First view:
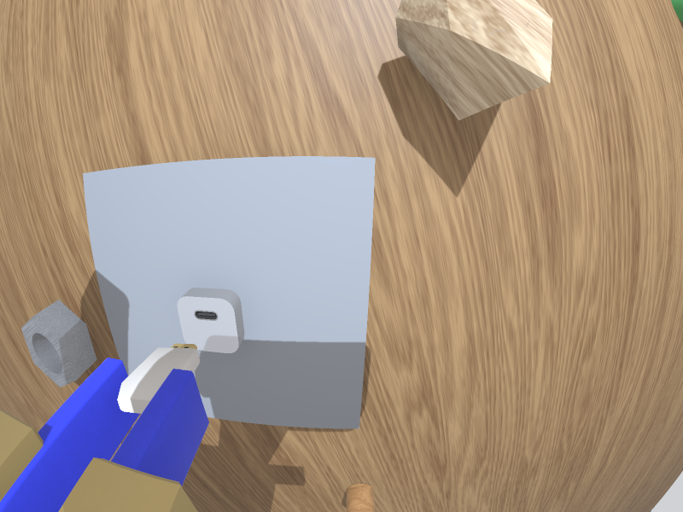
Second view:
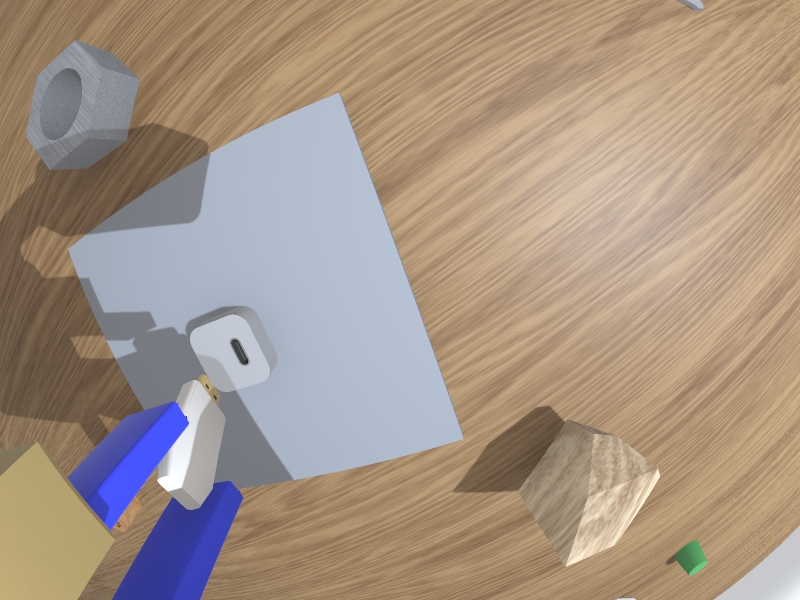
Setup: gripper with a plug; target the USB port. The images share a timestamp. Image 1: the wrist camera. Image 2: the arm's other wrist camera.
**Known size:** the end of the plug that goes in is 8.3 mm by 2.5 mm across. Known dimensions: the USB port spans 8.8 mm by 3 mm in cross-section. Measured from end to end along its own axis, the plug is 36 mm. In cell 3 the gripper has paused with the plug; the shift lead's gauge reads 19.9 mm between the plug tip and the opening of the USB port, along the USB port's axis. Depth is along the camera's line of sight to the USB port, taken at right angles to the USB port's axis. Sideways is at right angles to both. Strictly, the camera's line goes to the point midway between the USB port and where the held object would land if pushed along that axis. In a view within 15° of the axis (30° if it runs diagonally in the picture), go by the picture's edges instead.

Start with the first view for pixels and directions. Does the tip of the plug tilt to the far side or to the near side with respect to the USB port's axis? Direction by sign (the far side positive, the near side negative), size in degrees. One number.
15
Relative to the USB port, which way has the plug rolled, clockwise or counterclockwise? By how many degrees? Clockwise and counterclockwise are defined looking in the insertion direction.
1 degree counterclockwise
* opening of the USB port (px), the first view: (205, 315)
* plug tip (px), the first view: (185, 347)
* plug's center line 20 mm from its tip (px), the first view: (162, 374)
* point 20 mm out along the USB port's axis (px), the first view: (183, 344)
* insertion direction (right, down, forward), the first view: [0.00, -0.30, 0.96]
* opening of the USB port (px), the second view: (239, 352)
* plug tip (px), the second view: (209, 386)
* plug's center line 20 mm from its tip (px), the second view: (194, 436)
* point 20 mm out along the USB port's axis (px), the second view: (211, 384)
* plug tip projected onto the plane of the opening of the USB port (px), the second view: (237, 354)
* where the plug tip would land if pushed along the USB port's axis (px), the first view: (207, 317)
